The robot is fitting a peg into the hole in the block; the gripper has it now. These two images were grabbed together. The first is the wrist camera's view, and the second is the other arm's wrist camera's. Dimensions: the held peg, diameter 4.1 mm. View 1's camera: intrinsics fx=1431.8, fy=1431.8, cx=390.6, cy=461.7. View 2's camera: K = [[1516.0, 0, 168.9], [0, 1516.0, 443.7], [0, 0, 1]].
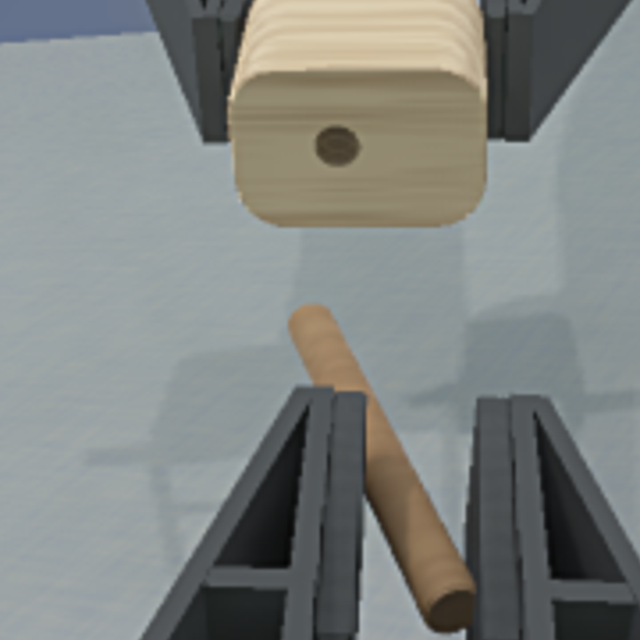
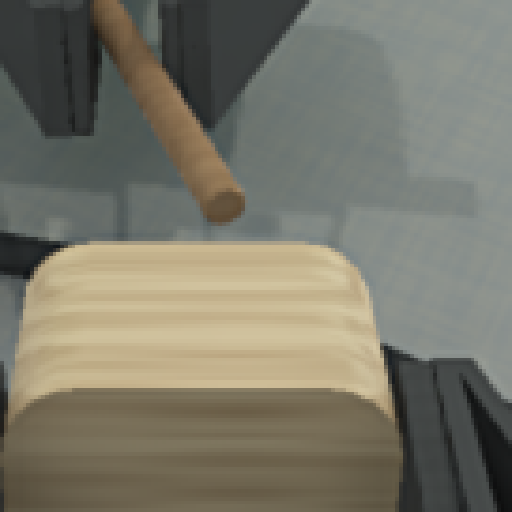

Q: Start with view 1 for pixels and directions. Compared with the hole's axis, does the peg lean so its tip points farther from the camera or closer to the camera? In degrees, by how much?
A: farther, 10°
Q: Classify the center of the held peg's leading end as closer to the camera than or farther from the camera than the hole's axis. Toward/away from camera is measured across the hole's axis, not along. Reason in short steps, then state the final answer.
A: View 1: tip at (310, 323), hole at (337, 146)
View 2: tip at (225, 207), hole at (224, 342)
Let g be the gap along the axis, d the offset away from view 1's camera, and s the offset to the right in view 1
s ≈ -0.7 mm
In view 1 it looks 15.0 mm out along the axis: 0.5 g + 0.87 d = 15.0
In view 2 it looks 12.2 mm out along the axis: 0.51 g - 0.86 d - 0.07 s = 12.2
Solving: g = 26.9 mm, d = 1.8 mm
Final answer: farther
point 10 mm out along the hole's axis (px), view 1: (331, 201)
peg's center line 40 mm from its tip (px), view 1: (453, 610)
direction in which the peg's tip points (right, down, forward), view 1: [-0.27, -0.54, 0.80]
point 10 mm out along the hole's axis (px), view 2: (220, 279)
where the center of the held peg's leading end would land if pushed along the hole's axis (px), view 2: (236, 361)
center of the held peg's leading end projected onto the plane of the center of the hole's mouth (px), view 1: (328, 161)
